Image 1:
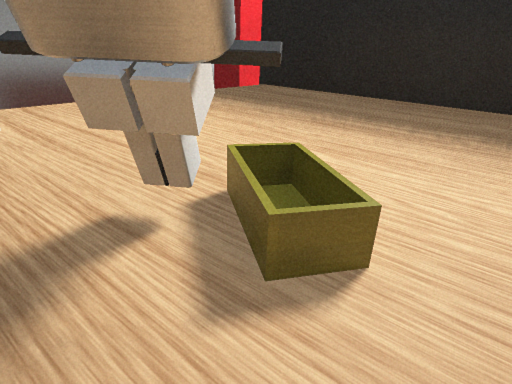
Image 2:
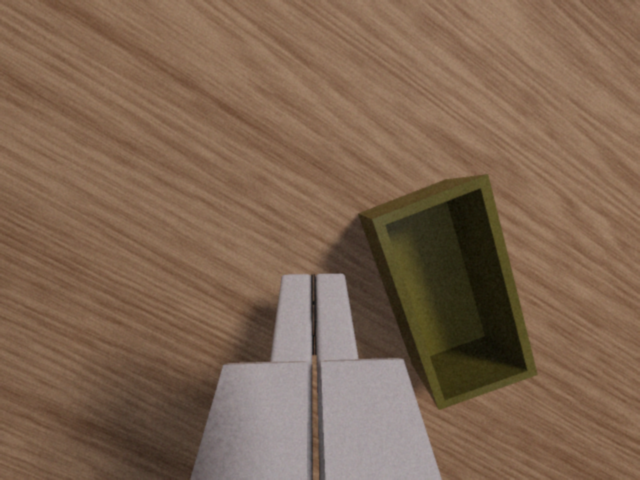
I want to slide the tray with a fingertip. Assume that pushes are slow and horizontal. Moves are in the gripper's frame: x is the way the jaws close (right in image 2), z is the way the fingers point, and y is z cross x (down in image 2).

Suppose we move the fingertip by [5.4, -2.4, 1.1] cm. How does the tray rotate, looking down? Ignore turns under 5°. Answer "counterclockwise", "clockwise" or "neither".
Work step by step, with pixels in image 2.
The push goes from [313, 292] to [436, 231].
In image 2, it goes mostly right.
The center of mass is at [438, 286]. Projected to the push's height, it's at [450, 295].
The push's line passes above the center of mass.
Pushing right, above the center of mass, turns it clockwise.
Answer: clockwise

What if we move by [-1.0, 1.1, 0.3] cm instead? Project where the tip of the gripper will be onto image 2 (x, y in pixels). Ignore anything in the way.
[293, 303]

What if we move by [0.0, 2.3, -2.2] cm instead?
[314, 367]

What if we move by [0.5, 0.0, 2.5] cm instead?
[321, 256]

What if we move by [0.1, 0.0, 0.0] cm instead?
[316, 292]

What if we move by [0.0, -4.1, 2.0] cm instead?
[311, 187]

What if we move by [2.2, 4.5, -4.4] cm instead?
[370, 450]
